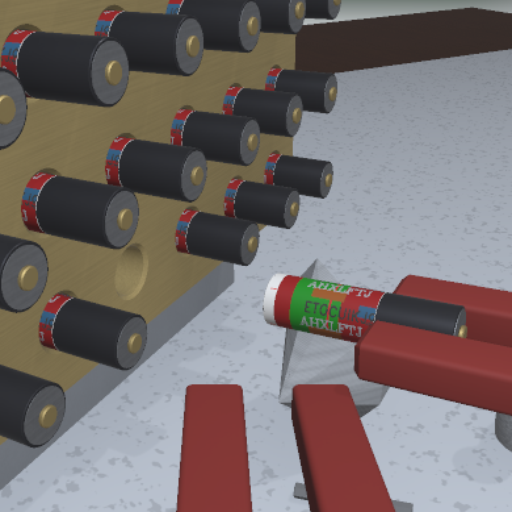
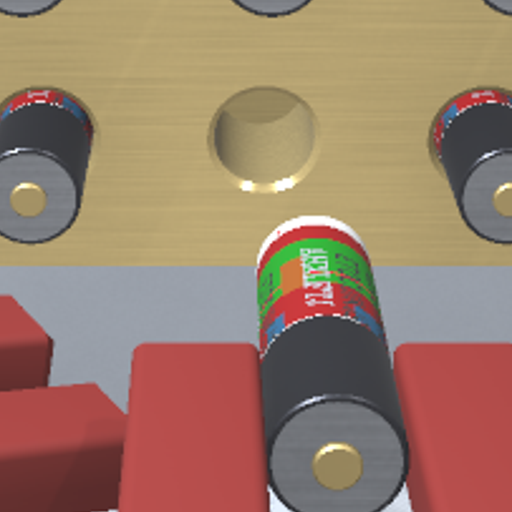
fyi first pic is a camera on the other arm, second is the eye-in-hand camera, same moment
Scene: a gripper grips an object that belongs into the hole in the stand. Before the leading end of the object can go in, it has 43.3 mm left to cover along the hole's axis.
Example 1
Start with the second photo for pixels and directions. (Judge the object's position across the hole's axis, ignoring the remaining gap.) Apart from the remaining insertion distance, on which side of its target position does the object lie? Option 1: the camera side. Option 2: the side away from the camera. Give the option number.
2
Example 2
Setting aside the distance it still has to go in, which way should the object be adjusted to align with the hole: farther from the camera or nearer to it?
Nearer
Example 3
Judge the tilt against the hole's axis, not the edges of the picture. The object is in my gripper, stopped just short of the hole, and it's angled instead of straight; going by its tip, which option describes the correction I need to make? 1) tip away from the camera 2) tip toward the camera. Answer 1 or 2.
2
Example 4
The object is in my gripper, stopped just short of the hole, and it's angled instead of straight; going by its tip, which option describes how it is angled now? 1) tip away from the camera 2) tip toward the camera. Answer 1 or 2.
1
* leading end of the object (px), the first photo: [273, 298]
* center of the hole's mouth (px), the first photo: [132, 271]
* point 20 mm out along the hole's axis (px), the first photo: [190, 285]
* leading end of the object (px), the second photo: [313, 267]
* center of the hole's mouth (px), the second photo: [264, 140]
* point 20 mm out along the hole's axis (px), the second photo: [269, 191]
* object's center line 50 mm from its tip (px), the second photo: [337, 462]
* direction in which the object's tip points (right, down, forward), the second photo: [0.01, -0.28, 0.96]
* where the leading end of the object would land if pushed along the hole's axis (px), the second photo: [296, 145]
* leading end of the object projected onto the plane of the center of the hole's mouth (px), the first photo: [141, 267]
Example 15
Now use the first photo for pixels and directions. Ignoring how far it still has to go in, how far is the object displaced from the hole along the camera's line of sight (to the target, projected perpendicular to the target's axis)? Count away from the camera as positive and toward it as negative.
+4.5 mm
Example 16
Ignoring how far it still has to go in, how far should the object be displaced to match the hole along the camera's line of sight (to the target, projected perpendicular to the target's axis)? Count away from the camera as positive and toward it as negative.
-4.5 mm
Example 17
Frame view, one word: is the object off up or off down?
up
